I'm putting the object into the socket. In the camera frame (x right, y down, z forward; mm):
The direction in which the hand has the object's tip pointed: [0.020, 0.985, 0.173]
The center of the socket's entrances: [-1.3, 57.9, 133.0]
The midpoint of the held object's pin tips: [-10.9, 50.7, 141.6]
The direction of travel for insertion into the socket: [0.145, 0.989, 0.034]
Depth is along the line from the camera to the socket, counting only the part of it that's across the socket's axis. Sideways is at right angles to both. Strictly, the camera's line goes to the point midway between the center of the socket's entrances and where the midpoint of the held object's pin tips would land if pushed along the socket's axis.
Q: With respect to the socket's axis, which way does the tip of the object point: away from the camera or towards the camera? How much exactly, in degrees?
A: 9° away
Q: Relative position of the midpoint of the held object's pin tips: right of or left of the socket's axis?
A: left
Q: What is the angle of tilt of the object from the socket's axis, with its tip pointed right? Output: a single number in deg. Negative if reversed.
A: -6
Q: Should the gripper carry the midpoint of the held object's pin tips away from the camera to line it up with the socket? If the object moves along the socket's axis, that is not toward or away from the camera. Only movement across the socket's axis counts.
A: no
